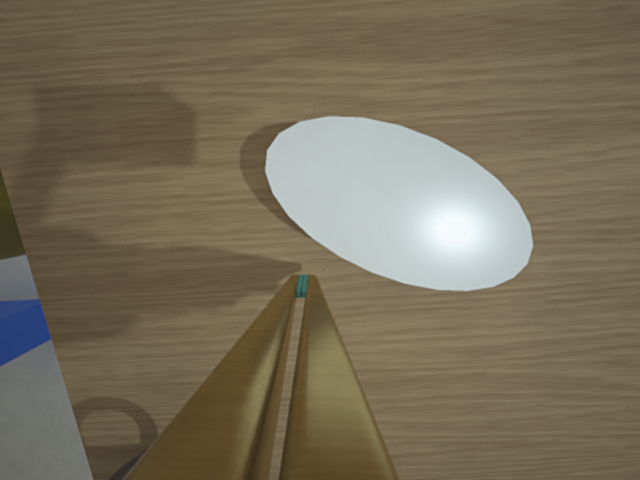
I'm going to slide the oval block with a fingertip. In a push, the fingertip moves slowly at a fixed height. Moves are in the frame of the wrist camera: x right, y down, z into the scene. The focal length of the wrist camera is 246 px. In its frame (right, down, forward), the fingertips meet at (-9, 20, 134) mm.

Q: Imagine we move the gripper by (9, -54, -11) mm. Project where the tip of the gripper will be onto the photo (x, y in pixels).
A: (320, 171)

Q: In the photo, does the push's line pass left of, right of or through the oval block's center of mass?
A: Left of it

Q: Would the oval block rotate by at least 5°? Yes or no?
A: Yes
